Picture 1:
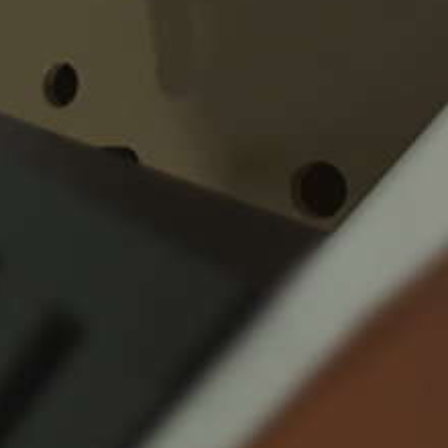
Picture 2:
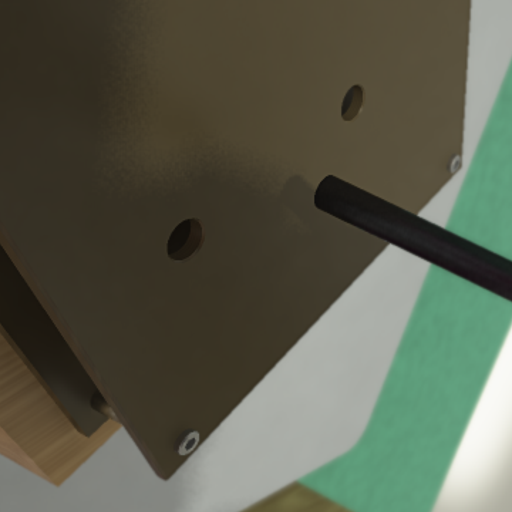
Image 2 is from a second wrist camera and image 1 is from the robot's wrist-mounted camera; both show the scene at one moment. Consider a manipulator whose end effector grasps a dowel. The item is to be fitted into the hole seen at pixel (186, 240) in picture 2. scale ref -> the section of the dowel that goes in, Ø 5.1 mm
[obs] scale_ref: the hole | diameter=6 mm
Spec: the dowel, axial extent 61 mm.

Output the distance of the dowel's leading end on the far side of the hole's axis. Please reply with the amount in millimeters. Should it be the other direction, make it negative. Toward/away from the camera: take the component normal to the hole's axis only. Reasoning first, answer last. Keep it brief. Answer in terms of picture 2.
Picture 2: tip at (325,192), hole at (186,240)
Picture 1: tip at (121,168), hole at (316,190)
Let g be the gap along the axis, d the offset away from picture 2's camera, and s the offset downward in picture 2
s ≈ -14.3 mm
In picture 2 it looks 11.8 mm out along the axis: 0.81 g + 0.58 d + 0.05 s = 11.8
In picture 1 it looks -3.5 mm across the axis (down is positive): -0.99 d - 0.16 s = -3.5
Solving: g = 11.3 mm, d = 5.8 mm
Final answer: 5.8
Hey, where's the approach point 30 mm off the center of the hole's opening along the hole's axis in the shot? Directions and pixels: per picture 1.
(120,199)
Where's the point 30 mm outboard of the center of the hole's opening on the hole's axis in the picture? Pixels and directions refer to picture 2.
(379,338)
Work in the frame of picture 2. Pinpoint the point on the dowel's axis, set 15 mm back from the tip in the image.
(418,236)
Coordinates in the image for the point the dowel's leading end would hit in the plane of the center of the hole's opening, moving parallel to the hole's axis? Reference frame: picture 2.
(259,160)
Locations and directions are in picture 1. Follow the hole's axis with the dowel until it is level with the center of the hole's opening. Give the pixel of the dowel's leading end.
(186,166)
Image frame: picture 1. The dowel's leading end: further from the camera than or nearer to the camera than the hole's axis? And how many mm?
15.2 mm further
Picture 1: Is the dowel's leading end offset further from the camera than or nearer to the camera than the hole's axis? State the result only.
Further
